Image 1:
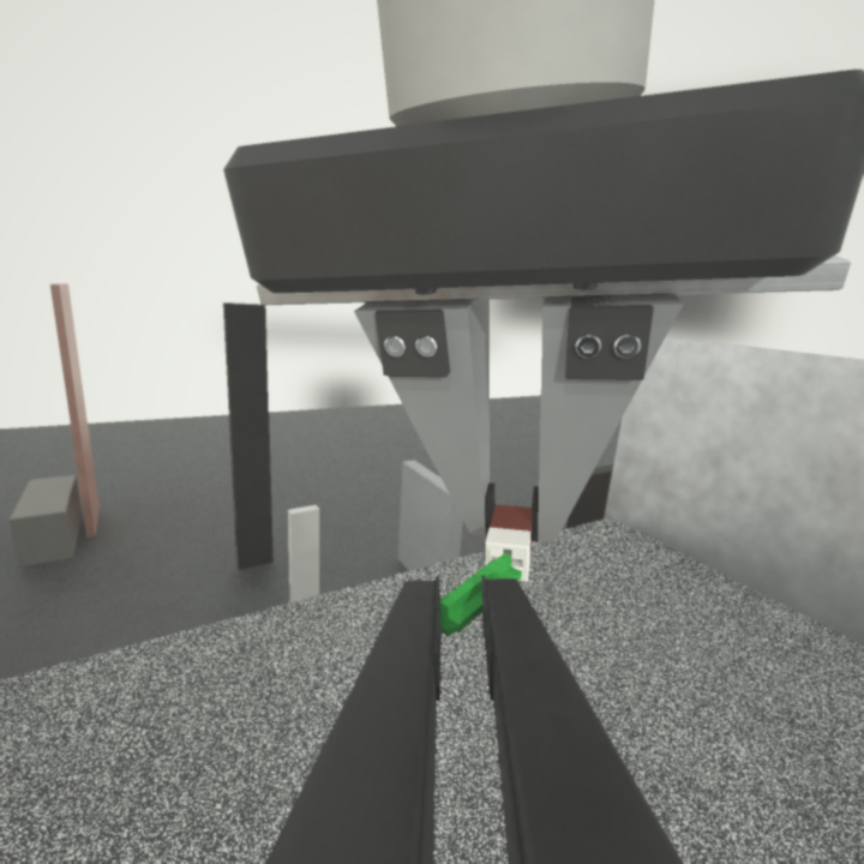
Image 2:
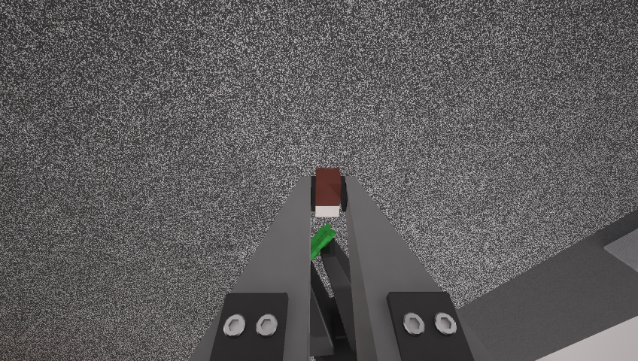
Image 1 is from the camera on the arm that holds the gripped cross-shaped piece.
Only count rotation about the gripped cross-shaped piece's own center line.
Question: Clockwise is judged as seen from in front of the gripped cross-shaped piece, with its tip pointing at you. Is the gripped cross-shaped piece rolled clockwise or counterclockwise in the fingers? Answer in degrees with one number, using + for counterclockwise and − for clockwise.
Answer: +0.9

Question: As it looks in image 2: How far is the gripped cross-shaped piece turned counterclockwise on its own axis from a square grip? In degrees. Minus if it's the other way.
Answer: +0.9
